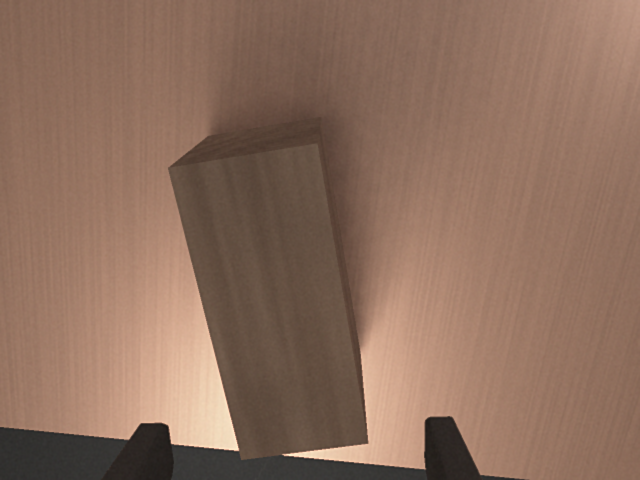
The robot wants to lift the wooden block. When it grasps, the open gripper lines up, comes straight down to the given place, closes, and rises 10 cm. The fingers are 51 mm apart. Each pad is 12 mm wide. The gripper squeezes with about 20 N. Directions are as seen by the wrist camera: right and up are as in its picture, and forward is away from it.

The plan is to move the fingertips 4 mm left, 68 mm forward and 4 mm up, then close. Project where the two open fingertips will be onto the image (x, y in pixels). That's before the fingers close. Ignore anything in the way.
(212, 359) and (374, 354)

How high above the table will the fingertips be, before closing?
16 mm

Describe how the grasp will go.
It's held firmly, and lifts cleanly.

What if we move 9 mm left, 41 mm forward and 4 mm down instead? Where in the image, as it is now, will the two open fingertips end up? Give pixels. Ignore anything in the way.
(175, 406) and (363, 401)
